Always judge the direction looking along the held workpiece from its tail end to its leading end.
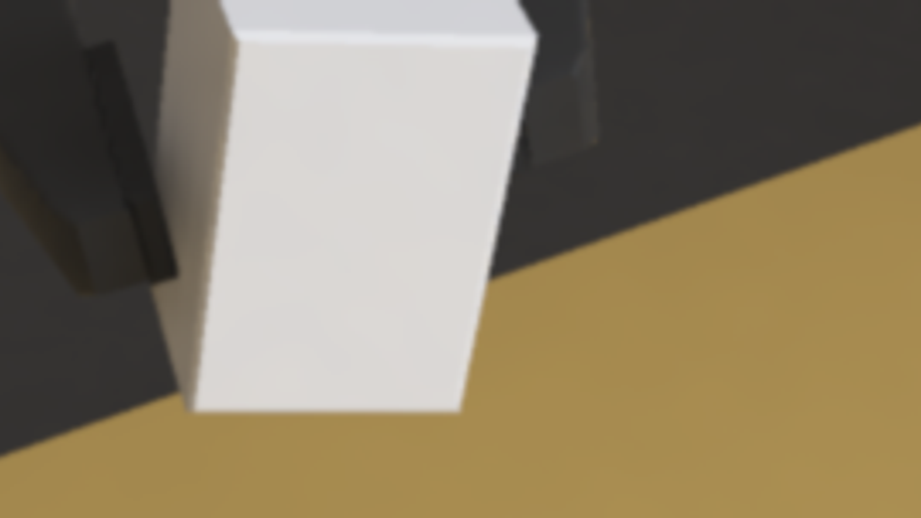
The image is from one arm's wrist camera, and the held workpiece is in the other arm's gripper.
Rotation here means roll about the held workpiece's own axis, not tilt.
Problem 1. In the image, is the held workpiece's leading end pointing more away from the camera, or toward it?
toward
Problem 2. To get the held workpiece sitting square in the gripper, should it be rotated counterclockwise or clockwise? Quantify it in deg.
19.1° clockwise
